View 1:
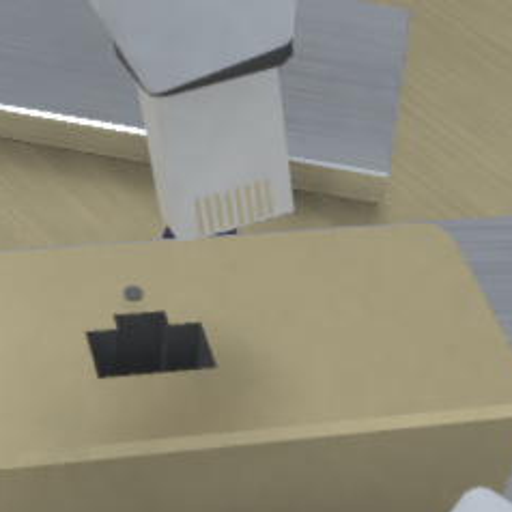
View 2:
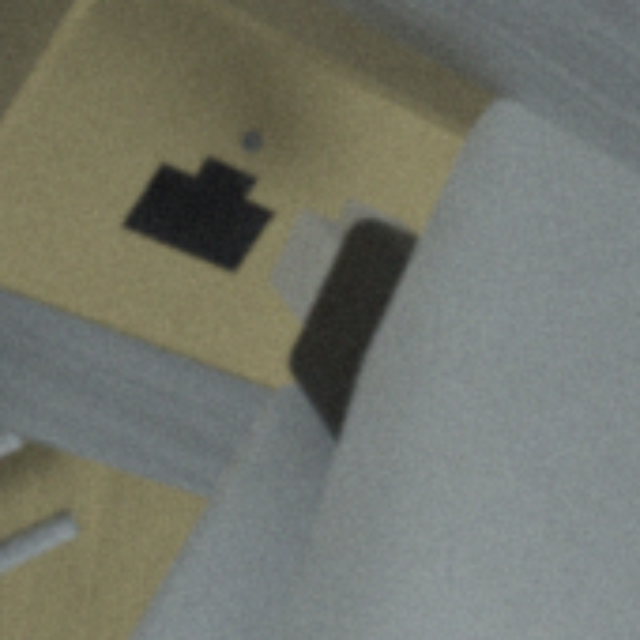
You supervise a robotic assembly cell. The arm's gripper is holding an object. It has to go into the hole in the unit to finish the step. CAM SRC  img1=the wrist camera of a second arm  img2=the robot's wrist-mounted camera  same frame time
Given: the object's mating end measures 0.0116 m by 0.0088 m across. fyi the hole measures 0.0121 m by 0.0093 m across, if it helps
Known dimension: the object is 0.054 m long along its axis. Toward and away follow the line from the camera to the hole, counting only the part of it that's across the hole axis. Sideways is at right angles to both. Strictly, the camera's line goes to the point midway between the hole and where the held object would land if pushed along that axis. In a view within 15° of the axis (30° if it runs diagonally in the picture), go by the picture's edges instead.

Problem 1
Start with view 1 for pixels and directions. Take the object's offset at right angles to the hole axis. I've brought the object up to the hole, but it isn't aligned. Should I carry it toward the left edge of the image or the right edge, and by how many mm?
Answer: The left edge, 6.2 mm
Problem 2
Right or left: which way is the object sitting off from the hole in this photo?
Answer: right
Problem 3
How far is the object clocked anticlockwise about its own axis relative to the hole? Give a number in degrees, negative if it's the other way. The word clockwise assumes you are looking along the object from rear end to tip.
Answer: 4
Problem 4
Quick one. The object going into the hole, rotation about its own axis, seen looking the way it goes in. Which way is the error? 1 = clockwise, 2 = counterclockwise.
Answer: 2
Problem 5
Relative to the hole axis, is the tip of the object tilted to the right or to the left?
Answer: Right
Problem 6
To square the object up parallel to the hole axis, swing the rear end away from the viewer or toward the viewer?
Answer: Toward
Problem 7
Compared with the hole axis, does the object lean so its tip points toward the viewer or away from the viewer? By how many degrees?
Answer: 9 degrees toward
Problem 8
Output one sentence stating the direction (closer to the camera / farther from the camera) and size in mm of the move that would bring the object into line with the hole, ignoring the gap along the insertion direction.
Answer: Move it 7.8 mm closer to the camera.
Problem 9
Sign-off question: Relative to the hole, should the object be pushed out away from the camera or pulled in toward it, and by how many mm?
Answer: In toward the camera, 7.8 mm
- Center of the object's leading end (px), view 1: (227, 215)
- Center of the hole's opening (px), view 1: (150, 349)
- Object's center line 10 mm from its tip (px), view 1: (211, 114)
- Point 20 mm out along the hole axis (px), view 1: (164, 175)
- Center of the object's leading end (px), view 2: (346, 268)
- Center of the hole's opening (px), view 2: (199, 219)
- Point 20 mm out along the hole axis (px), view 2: (257, 352)
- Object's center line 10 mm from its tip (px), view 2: (379, 303)
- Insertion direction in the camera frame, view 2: [-0.30, -0.44, 0.85]
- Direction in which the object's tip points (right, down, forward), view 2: [-0.25, -0.17, 0.95]
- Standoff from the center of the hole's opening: 11.1 mm
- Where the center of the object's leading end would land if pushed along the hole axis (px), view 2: (308, 201)
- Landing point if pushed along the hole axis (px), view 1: (216, 307)
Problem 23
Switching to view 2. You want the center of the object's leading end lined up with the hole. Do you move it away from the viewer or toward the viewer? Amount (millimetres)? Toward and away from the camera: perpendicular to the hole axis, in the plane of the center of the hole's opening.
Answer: 3.5 mm toward
